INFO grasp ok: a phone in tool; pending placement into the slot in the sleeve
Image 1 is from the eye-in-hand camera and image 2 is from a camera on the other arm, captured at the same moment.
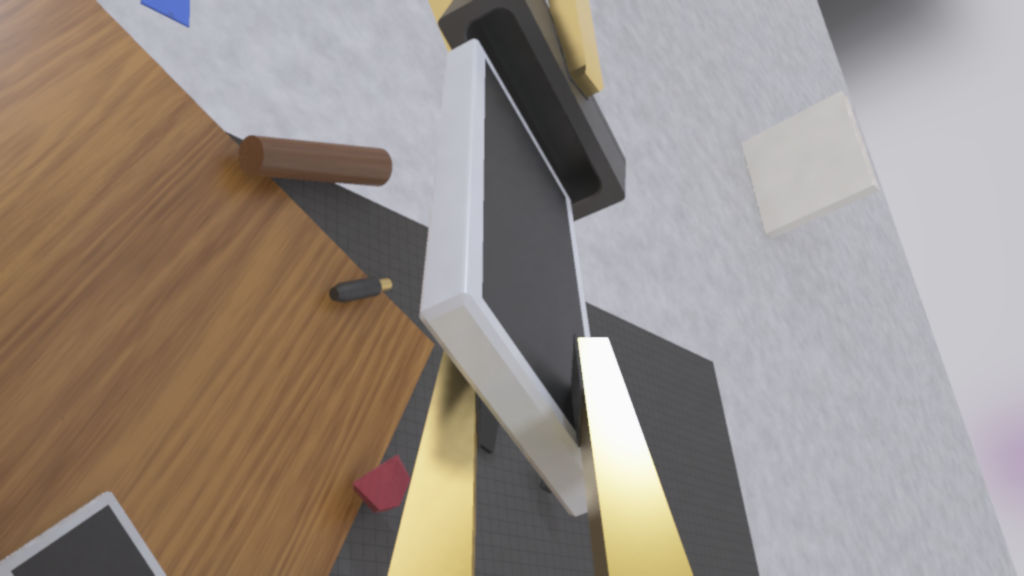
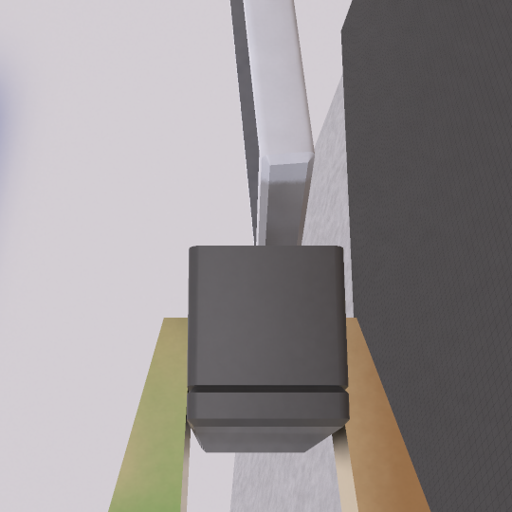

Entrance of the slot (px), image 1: (535, 113)
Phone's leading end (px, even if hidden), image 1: (511, 130)
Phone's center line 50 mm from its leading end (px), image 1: (516, 222)
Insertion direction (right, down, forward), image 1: [0.11, -0.51, 0.85]
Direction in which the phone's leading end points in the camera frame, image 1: [-0.02, -0.58, 0.81]
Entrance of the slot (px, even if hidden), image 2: (259, 298)
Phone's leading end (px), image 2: (282, 231)
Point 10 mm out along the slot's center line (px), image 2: (258, 251)
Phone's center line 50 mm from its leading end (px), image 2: (260, 36)
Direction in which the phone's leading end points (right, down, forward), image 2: [0.08, 0.92, -0.39]
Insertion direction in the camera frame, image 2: [0.00, 0.96, -0.26]
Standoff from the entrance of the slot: 13.7 mm
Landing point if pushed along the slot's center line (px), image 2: (283, 295)
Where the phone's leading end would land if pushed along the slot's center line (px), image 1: (517, 113)

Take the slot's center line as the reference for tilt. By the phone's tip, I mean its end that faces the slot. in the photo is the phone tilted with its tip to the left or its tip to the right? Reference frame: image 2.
right

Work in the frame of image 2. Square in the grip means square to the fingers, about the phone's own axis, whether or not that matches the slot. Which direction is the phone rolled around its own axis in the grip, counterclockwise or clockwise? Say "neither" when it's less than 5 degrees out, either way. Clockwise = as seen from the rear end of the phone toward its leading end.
Counterclockwise

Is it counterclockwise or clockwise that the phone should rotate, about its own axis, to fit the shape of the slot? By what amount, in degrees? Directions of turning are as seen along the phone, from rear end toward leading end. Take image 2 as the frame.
Counterclockwise, 1 degree

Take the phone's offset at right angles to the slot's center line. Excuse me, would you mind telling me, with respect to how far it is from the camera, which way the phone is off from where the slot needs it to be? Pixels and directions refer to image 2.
Too near the camera

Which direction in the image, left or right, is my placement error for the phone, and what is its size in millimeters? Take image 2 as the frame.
Right, 5.0 mm

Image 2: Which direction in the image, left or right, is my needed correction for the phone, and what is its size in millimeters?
Left, 5.0 mm

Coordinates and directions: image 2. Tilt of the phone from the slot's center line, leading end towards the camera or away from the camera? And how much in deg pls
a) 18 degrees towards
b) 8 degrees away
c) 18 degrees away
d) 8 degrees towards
d

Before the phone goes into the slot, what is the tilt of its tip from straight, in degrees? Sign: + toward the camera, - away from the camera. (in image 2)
+8°
